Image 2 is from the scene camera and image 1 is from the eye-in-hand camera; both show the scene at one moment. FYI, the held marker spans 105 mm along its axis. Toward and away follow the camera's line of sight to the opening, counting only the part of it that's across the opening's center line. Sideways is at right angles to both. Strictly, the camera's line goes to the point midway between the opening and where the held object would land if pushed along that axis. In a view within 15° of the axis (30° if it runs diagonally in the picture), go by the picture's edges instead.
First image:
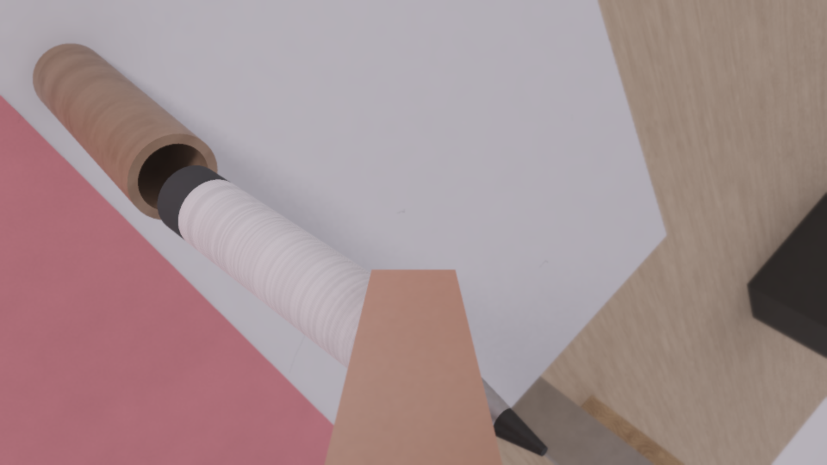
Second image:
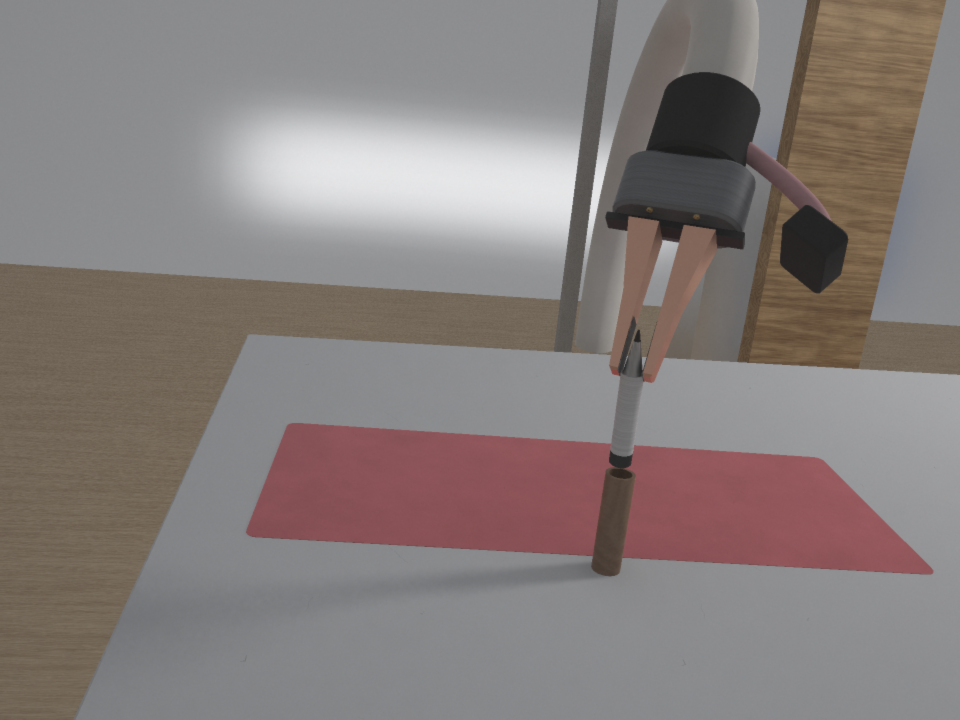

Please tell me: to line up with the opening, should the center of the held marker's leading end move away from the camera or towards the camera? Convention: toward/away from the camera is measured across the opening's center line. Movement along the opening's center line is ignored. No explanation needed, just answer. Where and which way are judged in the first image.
Towards
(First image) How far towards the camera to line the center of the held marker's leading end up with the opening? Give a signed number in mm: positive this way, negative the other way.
1.5
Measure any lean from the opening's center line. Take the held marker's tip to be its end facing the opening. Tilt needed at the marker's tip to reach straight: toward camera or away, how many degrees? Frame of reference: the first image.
Away, 3°
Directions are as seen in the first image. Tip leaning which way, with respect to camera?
Toward the camera.
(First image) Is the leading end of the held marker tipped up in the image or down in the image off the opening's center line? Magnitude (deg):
Down, 5°
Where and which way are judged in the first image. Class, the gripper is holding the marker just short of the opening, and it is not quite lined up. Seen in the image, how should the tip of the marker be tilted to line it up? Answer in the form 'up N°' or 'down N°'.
up 5°
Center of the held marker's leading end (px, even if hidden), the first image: (188, 197)
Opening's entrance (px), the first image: (174, 177)
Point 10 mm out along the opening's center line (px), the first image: (191, 194)
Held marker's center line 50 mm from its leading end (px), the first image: (318, 290)
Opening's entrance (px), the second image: (620, 473)
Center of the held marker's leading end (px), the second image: (619, 463)
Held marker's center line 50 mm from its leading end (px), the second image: (628, 402)
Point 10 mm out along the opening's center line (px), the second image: (622, 461)
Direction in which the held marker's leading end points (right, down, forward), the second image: [-0.06, 0.92, 0.40]
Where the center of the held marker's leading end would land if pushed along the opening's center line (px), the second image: (618, 472)
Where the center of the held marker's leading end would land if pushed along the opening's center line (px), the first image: (175, 184)
